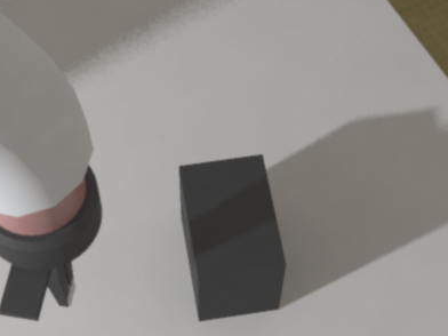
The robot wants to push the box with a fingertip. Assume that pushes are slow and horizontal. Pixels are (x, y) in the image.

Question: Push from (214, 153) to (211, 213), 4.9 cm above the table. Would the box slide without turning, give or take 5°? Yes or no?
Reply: No
